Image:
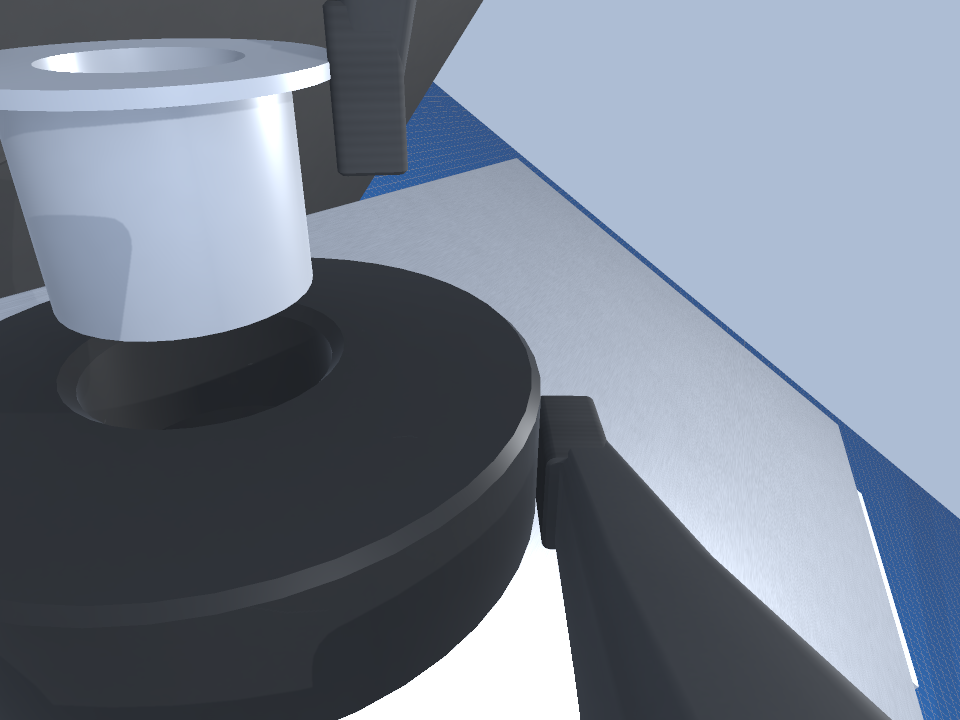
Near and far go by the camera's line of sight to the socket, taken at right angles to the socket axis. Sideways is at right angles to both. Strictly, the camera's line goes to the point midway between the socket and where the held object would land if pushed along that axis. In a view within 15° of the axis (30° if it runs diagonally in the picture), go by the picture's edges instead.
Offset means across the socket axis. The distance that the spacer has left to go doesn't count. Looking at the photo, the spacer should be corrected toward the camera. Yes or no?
Yes
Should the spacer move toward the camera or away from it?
toward
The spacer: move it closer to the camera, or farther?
Closer
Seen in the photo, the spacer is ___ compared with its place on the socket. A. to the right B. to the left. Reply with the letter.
B
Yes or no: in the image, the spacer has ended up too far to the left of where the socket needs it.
Yes
